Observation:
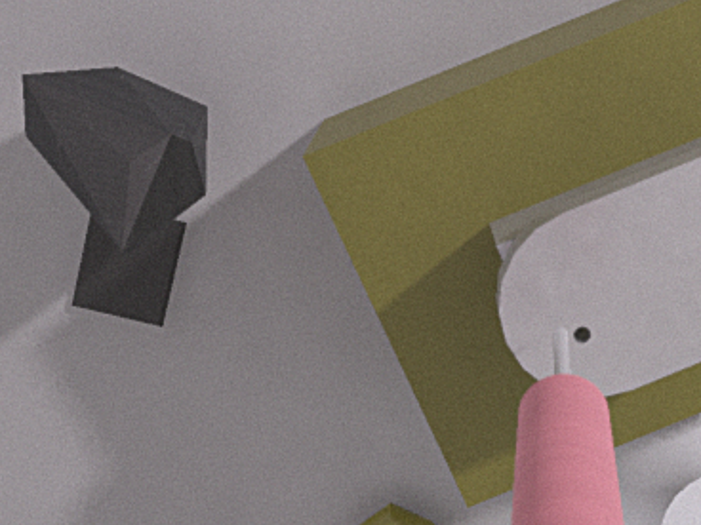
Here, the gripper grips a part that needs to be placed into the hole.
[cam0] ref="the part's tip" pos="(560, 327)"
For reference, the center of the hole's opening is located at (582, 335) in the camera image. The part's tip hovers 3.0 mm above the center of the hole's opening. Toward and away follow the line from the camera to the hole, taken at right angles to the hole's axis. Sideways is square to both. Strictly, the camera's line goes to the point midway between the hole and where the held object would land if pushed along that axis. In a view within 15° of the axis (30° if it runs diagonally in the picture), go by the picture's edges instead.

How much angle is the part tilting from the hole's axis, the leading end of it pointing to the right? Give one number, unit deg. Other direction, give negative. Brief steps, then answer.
Leading end at (560, 327)
30 mm back along its center line: (564, 429)
If it were straight, that would be at (603, 427)
The difference has a component of 36.8 px to the left
At about 10.1 px/mm, that's 36.8 / 10.1 = 3.6 mm
Its tail end leans asin(3.6 / 30) = 7° that way, so its leading end points to the right
Answer: +7

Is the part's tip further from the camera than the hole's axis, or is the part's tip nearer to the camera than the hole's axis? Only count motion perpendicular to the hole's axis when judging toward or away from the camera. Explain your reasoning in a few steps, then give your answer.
Leading end at (560, 327), hole at (582, 335)
Gap along the axis ≈ 3.0 mm
Pushed straight in, it lands at (557, 319)
Its miss has a component of 24.2 px nearer to the camera
Scale that way ≈ 7.12 px/mm
Offset = 24.2 / 7.12 = 3.4 mm
Answer: Nearer
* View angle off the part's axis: 20 deg
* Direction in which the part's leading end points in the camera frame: [0.00, -0.29, 0.96]
